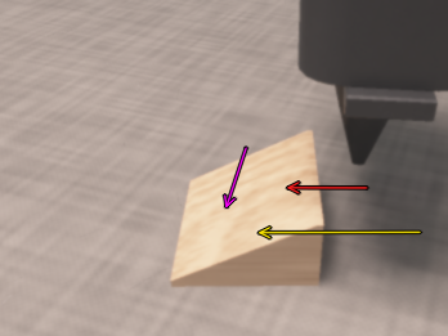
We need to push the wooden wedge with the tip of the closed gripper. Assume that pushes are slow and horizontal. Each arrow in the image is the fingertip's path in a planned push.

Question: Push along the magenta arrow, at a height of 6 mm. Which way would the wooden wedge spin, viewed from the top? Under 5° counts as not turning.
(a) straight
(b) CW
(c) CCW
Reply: c
